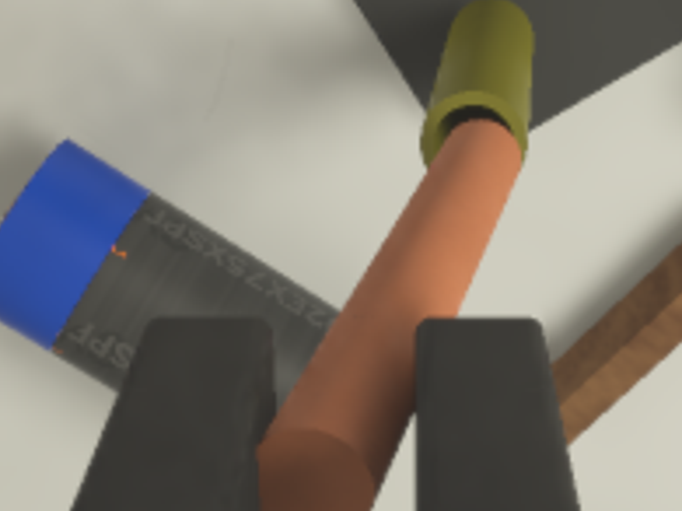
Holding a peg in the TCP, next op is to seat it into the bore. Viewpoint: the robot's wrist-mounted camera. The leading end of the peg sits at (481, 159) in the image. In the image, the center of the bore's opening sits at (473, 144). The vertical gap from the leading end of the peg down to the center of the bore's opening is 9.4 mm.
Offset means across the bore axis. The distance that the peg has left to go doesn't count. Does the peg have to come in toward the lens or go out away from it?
out

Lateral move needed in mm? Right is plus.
-1 mm

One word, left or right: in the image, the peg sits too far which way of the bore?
right

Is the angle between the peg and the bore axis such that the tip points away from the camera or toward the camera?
Toward

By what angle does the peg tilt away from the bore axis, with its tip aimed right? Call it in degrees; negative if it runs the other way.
6

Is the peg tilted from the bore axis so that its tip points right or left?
Right

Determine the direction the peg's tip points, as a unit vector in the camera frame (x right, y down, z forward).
[0.20, -0.42, 0.88]

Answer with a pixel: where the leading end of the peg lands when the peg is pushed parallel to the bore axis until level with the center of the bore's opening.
(484, 138)
